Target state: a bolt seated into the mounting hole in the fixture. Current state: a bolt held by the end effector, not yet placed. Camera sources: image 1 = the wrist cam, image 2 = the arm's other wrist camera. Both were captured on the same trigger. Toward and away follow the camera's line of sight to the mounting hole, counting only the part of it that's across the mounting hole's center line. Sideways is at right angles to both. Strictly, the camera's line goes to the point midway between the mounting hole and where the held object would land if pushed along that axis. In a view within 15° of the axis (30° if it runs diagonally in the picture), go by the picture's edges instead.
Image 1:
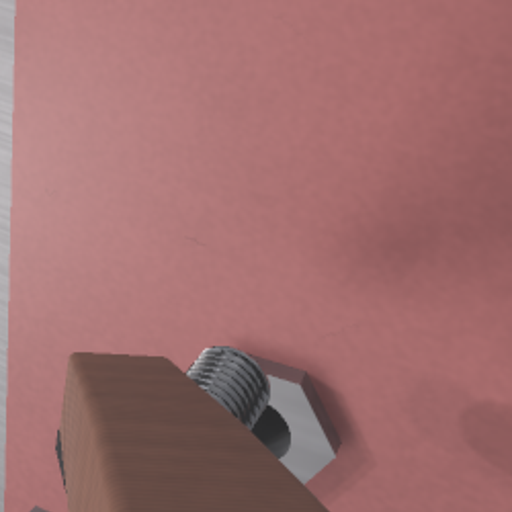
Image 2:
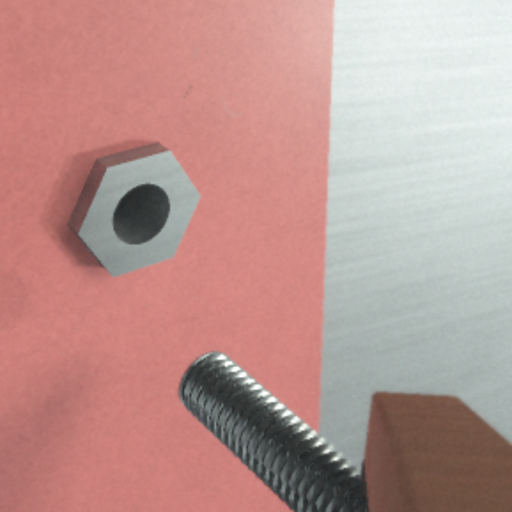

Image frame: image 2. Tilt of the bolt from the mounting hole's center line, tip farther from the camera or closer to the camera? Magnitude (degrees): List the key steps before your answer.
Tip at [203, 378]
10 mm back along its center line: [276, 445]
If it were straight, that would be at [270, 445]
The difference has a component of 5.3 px farther from the camera
At about 7.73 px/mm, that's 5.3 / 7.73 = 0.7 mm
Its rear end leans asin(0.7 / 10) = 4° that way, so its tip points closer to the camera
So: Closer, 4°
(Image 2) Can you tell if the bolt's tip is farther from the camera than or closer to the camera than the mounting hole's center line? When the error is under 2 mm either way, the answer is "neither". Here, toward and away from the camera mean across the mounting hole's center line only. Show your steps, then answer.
Image 2: tip at [203, 378], mounting hole at [141, 214]
Image 1: tip at [233, 380], mounting hole at [253, 429]
Let g be the gap along the axis, d the offset away from image 2's camera, and s the offset downward in image 2
s ≈ 7.4 mm
In image 2 it looks 13.5 mm out along the axis: 0.64 g + 0.77 d - 0.05 s = 13.5
In image 1 it looks -2.5 mm out along the axis: 0.6 g - 0.48 d - 0.64 s = -2.5
Solving: g = 10.9 mm, d = 9.0 mm
So: Farther
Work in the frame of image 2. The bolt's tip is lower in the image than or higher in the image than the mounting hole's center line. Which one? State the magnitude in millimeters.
Lower, 7.4 mm
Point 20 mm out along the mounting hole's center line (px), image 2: [268, 317]
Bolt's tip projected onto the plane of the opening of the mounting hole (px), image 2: [142, 319]
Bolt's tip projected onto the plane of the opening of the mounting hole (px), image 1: [268, 315]
